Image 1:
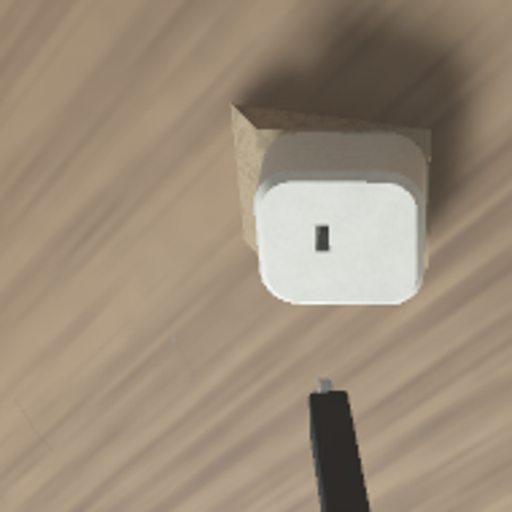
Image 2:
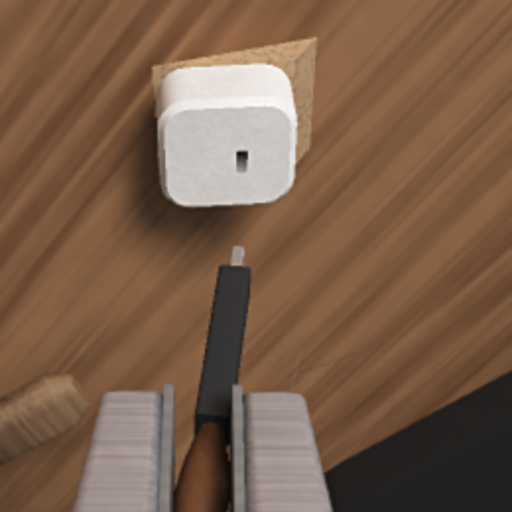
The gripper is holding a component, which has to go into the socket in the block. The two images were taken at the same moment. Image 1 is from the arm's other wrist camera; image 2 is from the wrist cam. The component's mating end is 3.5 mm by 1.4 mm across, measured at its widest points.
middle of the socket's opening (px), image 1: x=322, y=238
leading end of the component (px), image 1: x=324, y=391
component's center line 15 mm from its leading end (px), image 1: x=338, y=474
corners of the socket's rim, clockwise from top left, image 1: x=314, y=224, x=328, y=224, x=329, y=252, x=316, y=252
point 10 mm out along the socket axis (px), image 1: x=315, y=288
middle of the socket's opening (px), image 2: x=241, y=162
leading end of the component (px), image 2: x=238, y=255
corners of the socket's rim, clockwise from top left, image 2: x=236, y=151, x=247, y=150, x=247, y=172, x=236, y=173
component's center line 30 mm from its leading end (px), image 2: x=209, y=447
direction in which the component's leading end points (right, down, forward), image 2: [0.14, -0.82, 0.56]
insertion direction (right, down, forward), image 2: [-0.03, -0.75, 0.66]
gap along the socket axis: 24 mm
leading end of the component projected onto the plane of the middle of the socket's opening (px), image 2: x=227, y=145
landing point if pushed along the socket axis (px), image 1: x=340, y=259
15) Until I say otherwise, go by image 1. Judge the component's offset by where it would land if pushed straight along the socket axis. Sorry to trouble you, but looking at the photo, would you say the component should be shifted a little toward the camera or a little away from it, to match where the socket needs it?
toward
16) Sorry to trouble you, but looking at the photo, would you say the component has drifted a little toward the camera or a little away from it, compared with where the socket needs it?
away
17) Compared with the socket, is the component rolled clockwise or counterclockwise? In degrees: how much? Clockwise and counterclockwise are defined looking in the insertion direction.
clockwise, 1.5°
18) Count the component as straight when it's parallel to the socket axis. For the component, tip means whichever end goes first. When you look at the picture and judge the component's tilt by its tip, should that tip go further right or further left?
The tip should go further right.
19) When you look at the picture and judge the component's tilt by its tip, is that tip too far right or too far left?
The tip is too far left.
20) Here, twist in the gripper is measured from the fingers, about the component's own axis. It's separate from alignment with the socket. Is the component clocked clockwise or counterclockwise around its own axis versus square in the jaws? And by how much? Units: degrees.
counterclockwise, 0.2°
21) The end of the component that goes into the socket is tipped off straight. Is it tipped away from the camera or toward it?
away
